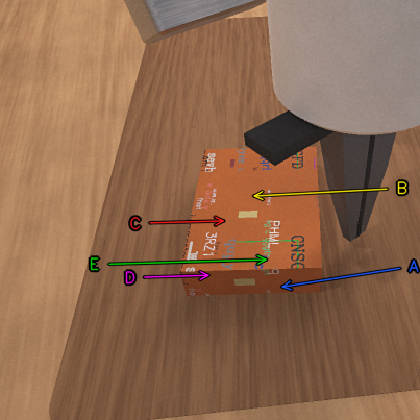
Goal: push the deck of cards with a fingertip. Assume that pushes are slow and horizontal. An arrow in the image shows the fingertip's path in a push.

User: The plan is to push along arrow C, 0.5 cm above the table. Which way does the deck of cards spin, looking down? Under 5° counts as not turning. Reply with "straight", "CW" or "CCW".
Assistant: straight
